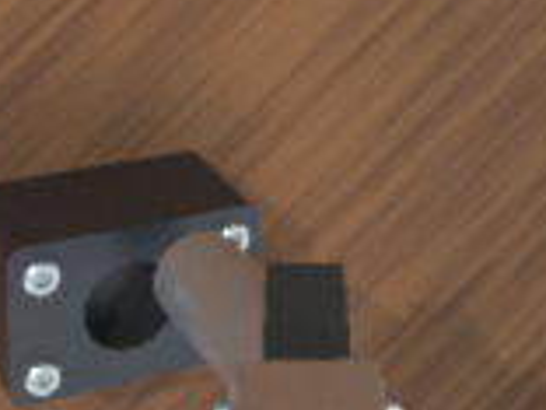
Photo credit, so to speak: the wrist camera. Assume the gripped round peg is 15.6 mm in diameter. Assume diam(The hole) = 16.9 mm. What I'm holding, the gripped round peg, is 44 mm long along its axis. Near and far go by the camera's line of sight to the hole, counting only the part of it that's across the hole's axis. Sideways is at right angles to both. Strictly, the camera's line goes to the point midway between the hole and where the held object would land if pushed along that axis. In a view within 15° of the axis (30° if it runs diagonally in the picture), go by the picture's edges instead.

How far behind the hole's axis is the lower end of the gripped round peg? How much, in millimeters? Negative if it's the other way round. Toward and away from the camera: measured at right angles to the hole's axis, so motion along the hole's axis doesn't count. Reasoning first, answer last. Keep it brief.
Tip at [198, 274], hole at [130, 306]
Gap along the axis ≈ 11.3 mm
Pushed straight in, it lands at [171, 243]
Its miss has a component of 21.9 px toward the viewer
Scale that way ≈ 4.74 px/mm
Offset = 21.9 / 4.74 = 4.6 mm
Answer: -4.6

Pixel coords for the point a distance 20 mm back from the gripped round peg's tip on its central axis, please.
[253, 336]

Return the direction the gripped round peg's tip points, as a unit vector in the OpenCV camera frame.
[-0.47, -0.30, 0.83]

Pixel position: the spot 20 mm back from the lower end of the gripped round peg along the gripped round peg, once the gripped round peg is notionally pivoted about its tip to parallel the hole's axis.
[253, 336]
